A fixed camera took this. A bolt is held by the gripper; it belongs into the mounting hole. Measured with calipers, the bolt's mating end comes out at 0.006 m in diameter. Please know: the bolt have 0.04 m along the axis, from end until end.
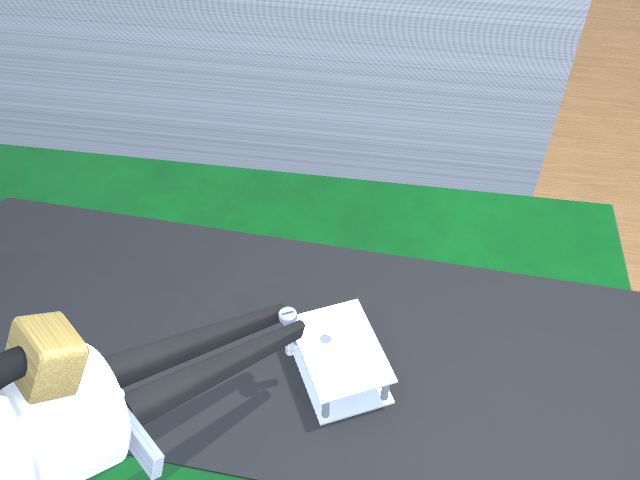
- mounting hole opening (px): (325, 337)
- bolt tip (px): (289, 352)
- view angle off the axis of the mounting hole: 37°
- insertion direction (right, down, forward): [-0.01, 0.70, 0.71]
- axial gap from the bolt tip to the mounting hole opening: 1.8 mm
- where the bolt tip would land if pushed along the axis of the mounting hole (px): (290, 354)
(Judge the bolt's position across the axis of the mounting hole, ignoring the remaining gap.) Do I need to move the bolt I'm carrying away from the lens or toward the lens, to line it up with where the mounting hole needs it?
I need to move it away from the lens.
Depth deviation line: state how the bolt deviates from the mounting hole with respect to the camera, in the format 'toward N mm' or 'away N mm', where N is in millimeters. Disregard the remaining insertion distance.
toward 13.0 mm
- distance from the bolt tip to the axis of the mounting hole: 26.8 mm
